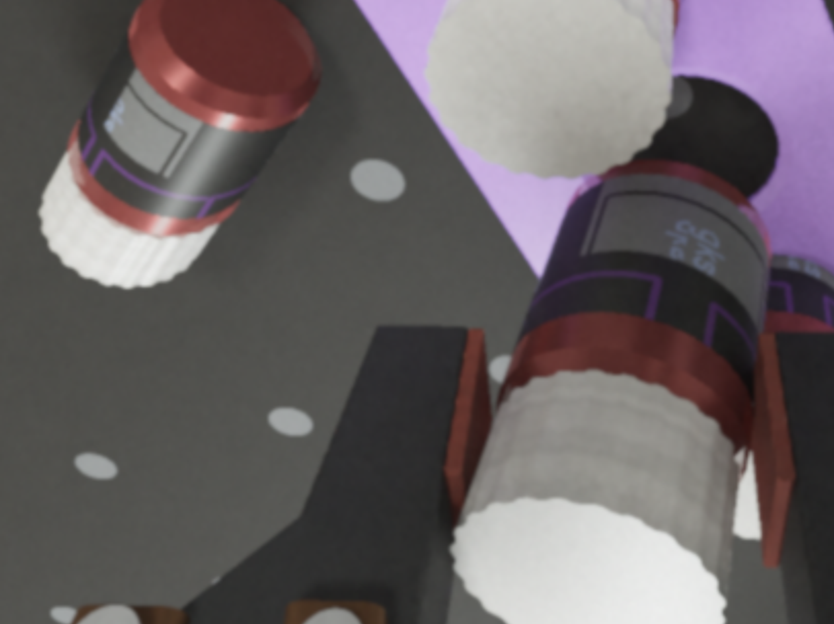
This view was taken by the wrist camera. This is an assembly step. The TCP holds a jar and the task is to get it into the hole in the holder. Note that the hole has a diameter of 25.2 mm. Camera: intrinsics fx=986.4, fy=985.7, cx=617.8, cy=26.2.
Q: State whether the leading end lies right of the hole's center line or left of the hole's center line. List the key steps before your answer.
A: Leading end at (668, 229), hole at (683, 155)
Gap along the axis ≈ 16.3 mm
Pushed straight in, it lands at (671, 140)
Its miss has a component of 12.8 px left
Scale that way ≈ 7.64 px/mm
Offset = 12.8 / 7.64 = 1.7 mm
=> left
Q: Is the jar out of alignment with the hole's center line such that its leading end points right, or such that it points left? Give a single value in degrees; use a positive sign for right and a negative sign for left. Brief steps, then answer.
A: Leading end at (668, 229)
30 mm back along its center line: (614, 457)
If it were straight, that would be at (660, 464)
The difference has a component of 45.9 px left
At about 10.96 px/mm, that's 45.9 / 10.96 = 4.2 mm
Its rear end leans asin(4.2 / 30) = 8° that way, so its leading end points right
=> 8
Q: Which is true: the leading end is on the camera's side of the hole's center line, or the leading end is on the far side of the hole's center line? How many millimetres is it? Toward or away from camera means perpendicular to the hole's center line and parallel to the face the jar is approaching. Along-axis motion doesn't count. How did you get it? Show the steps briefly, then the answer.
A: Leading end at (668, 229), hole at (683, 155)
Gap along the axis ≈ 16.3 mm
Pushed straight in, it lands at (671, 140)
Its miss has a component of 14.6 px towards the camera
Scale that way ≈ 5.91 px/mm
Offset = 14.6 / 5.91 = 2.5 mm
=> camera's side, 2.5 mm
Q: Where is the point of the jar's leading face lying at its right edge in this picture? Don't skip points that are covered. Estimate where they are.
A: (754, 241)
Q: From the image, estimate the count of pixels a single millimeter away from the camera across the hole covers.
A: 5.8
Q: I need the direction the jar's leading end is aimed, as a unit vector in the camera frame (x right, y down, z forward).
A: [0.20, -0.52, 0.83]
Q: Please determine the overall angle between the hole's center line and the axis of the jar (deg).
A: 8 degrees
